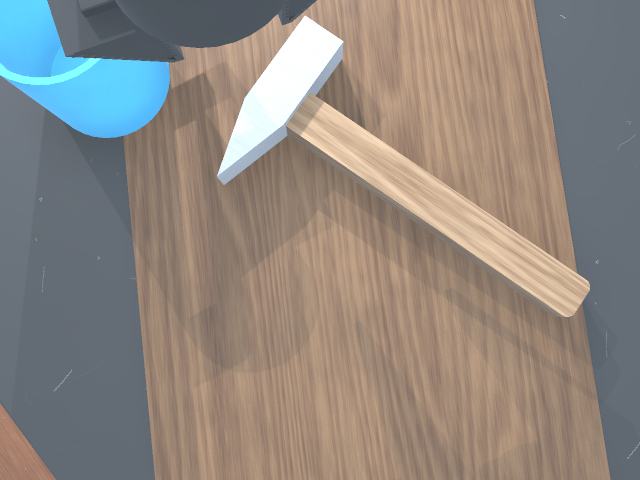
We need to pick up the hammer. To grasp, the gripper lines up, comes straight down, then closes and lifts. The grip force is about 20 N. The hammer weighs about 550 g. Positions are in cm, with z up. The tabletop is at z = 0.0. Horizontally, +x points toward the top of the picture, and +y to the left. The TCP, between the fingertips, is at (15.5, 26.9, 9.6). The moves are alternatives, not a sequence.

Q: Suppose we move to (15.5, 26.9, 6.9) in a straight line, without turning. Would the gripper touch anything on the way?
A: No

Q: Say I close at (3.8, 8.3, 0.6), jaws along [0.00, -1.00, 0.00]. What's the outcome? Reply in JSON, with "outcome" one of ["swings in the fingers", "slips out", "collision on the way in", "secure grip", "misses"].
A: {"outcome": "collision on the way in"}

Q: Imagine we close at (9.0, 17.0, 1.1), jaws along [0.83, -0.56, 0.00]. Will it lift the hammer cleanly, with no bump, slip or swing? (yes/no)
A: no

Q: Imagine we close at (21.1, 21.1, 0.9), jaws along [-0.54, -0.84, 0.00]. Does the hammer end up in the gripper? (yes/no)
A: no

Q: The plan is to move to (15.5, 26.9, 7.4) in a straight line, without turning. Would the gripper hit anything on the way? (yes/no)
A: no

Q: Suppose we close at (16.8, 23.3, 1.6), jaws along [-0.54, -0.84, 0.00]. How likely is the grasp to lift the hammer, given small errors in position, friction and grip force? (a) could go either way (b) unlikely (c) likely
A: c
